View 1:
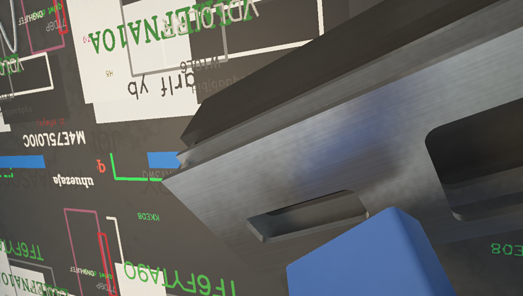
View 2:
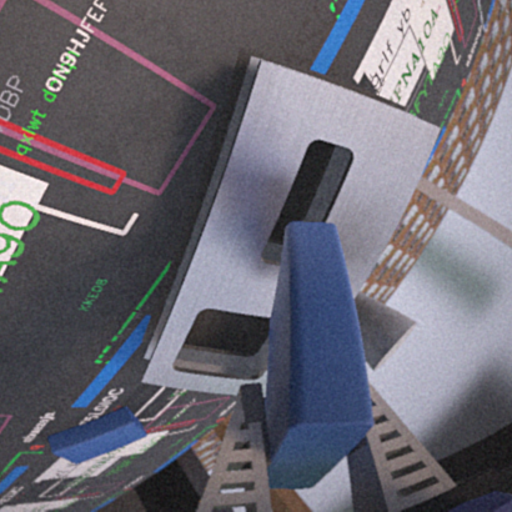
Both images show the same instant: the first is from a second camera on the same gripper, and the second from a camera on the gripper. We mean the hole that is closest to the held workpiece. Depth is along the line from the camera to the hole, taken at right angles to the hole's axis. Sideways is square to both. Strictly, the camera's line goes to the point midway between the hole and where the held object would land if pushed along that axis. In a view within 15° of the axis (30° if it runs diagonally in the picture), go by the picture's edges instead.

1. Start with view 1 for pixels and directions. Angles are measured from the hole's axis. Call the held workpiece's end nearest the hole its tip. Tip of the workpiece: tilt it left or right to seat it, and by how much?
Right by 11.1°

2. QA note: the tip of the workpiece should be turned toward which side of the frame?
Right

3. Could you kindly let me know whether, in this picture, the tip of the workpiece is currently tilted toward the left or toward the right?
The tip is tilted toward the left.

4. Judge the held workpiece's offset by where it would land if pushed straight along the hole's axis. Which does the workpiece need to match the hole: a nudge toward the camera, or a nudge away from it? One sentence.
It needs a nudge away from the camera.

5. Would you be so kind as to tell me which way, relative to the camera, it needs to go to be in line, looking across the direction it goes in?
Away from the camera

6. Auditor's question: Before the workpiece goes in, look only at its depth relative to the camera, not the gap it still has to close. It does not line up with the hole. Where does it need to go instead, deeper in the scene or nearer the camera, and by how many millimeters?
Deeper in the scene, 9.3 mm

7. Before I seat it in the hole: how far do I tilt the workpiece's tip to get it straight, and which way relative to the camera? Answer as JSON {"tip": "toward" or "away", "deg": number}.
{"tip": "away", "deg": 6.0}

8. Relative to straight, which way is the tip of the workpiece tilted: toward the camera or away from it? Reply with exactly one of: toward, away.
toward

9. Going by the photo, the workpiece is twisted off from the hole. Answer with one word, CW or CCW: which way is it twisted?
CCW

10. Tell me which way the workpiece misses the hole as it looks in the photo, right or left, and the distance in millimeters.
Right, 18.8 millimeters

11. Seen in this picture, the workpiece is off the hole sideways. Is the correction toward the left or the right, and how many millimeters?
Toward the left, 18.8 mm
